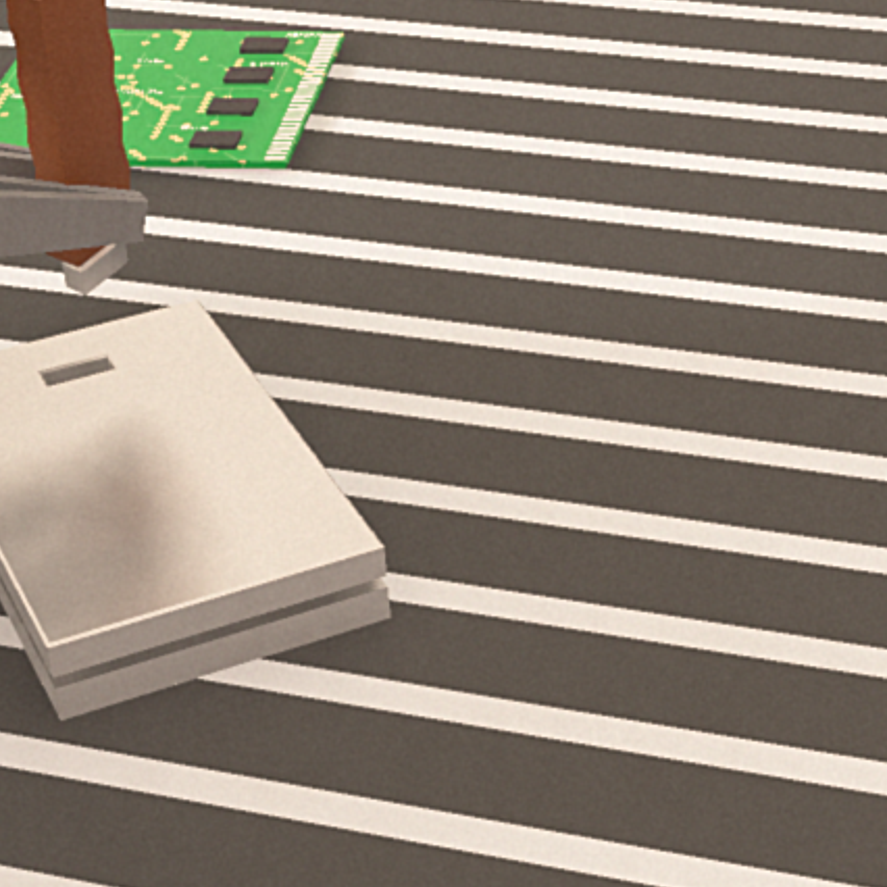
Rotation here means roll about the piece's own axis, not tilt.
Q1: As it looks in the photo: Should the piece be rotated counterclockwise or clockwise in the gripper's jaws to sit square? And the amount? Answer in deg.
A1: 31.3° clockwise

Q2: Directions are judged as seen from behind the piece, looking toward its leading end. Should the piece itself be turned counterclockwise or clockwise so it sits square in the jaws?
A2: Clockwise

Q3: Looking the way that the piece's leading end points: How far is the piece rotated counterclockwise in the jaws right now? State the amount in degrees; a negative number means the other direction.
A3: 31.3
